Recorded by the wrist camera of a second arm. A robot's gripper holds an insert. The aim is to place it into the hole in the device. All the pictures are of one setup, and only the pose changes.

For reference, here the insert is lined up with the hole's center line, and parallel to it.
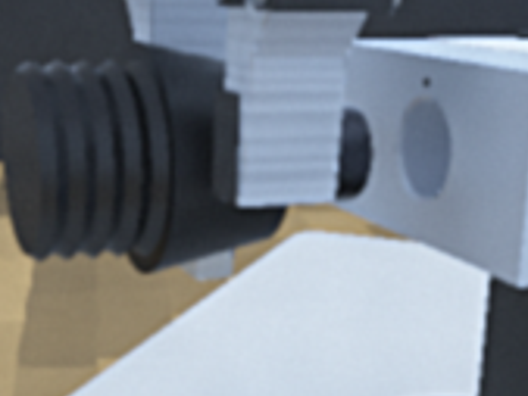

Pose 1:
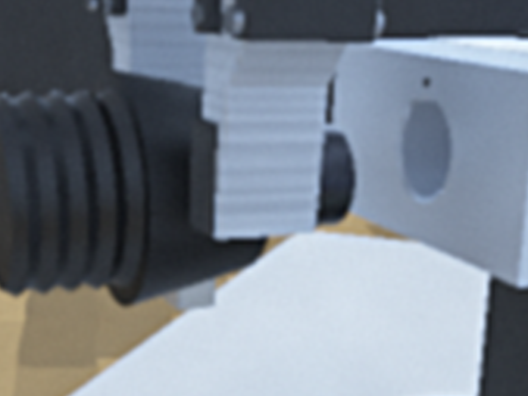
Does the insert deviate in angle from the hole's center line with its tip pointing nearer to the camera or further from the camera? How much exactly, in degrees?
0°

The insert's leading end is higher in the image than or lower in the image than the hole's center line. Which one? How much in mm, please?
Lower, 5 mm

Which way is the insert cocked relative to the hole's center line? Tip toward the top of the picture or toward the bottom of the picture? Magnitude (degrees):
Up, 1°

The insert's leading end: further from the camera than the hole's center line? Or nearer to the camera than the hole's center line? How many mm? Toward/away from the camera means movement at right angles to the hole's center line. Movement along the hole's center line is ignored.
Nearer, 5 mm

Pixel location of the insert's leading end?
(333,175)

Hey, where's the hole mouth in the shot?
(422,149)

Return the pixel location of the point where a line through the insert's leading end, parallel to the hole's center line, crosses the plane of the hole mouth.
(433,170)

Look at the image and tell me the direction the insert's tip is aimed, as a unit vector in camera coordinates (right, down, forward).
[0.93, -0.10, 0.35]

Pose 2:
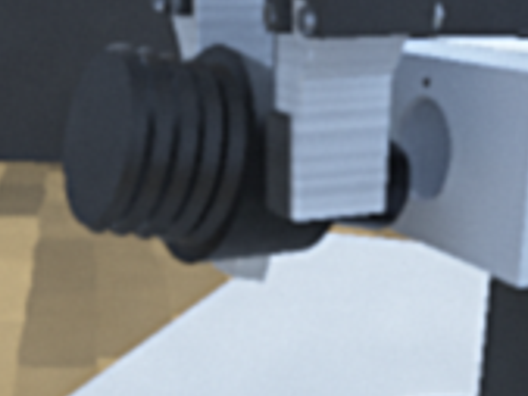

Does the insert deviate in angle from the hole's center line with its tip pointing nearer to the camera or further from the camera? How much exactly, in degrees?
Further, 7°

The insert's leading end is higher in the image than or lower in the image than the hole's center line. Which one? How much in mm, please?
Lower, 8 mm

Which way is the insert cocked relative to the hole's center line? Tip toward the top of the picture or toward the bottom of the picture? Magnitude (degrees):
Down, 10°

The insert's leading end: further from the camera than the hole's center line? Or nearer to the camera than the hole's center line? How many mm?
Further, 11 mm

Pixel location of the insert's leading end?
(384,186)

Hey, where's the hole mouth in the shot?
(422,149)

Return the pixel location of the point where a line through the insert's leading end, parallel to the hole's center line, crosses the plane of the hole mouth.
(397,185)

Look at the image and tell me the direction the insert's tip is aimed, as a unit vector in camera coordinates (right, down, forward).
[0.87, 0.09, 0.48]

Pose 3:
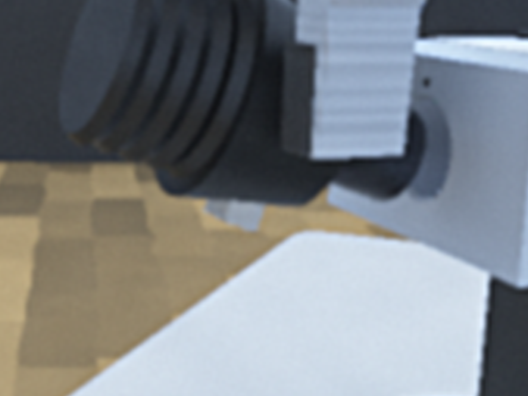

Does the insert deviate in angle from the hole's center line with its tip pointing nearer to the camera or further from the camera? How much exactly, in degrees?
Further, 4°

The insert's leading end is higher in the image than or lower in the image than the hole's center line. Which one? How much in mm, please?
Lower, 1 mm

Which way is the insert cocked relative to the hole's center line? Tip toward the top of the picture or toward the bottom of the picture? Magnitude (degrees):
Down, 19°

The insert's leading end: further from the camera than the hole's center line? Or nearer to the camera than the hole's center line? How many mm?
Nearer, 2 mm

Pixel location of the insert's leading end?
(397,156)

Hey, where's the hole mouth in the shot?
(422,149)

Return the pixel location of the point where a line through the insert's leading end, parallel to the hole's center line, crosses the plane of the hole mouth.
(427,155)

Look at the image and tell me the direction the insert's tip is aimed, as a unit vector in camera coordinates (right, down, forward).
[0.86, 0.24, 0.44]

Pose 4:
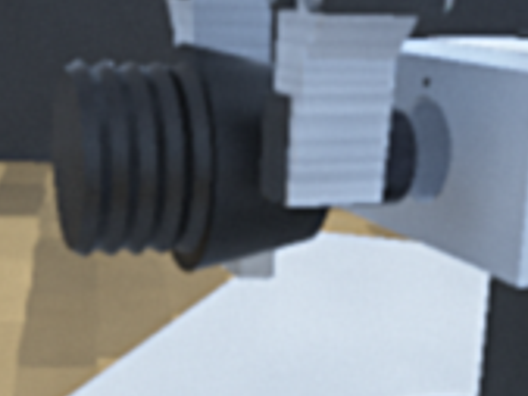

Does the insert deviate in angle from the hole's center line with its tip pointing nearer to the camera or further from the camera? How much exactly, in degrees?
Nearer, 4°

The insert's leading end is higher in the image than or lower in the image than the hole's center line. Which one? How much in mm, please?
Lower, 1 mm

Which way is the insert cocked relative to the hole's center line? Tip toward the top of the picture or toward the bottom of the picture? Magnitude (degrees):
Down, 1°

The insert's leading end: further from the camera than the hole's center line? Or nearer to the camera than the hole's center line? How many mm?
Nearer, 3 mm

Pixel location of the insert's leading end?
(395,156)

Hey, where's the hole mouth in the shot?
(422,149)

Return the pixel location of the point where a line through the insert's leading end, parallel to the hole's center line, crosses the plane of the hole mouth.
(429,154)

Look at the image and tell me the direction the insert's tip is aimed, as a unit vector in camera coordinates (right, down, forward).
[0.95, -0.05, 0.30]

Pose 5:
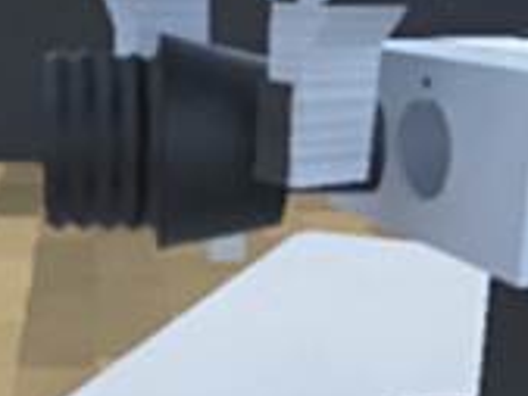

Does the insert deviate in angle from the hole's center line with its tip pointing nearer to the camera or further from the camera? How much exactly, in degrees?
Nearer, 15°

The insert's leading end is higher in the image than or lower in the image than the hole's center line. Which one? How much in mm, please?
Higher, 1 mm

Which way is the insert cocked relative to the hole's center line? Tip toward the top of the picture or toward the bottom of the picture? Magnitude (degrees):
Down, 3°

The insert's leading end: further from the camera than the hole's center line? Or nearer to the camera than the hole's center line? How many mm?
Further, 3 mm

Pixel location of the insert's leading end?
(375,147)

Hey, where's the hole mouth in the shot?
(422,149)

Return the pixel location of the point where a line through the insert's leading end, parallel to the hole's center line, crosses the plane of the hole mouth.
(415,145)

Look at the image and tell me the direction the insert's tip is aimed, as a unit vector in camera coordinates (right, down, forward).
[0.99, 0.00, 0.11]

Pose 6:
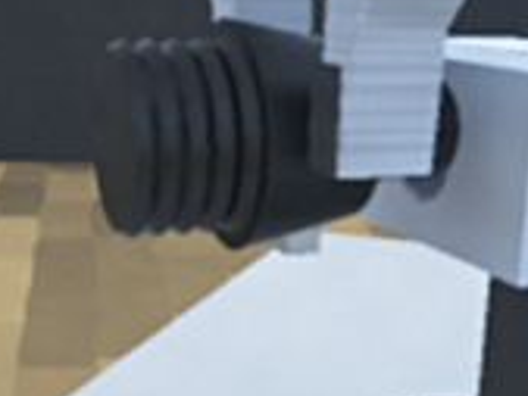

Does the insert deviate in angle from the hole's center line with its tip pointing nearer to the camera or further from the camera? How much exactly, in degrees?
Nearer, 2°

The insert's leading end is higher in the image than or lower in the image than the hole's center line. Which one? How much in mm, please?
Higher, 5 mm

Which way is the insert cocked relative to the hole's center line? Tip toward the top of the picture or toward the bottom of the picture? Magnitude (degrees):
Up, 1°

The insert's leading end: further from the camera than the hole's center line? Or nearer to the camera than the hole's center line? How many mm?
Nearer, 7 mm

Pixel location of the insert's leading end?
(436,127)

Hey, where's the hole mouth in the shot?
(422,149)

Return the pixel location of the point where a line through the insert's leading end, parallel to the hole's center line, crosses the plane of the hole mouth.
(438,127)

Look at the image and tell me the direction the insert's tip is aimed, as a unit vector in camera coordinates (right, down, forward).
[0.94, -0.09, 0.32]

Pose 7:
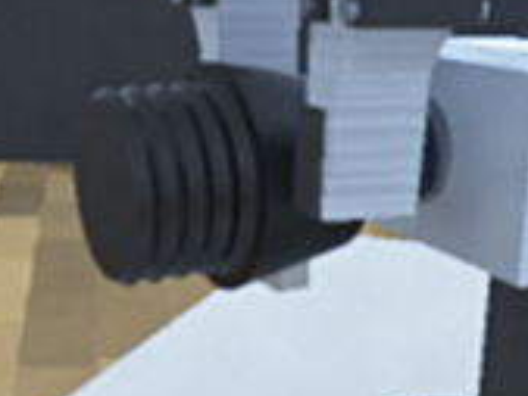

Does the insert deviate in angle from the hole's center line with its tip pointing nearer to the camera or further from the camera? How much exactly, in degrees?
Further, 3°

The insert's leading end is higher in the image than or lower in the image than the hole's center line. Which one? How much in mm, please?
Lower, 1 mm

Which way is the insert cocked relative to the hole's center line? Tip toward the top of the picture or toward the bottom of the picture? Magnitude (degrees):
Up, 4°

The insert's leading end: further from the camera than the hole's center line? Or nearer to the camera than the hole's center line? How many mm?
Nearer, 2 mm

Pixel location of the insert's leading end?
(412,154)

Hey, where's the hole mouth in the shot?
(422,149)

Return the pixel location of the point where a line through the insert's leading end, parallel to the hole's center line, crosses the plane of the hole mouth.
(428,154)

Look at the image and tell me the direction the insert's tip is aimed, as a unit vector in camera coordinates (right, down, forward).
[0.90, -0.15, 0.40]
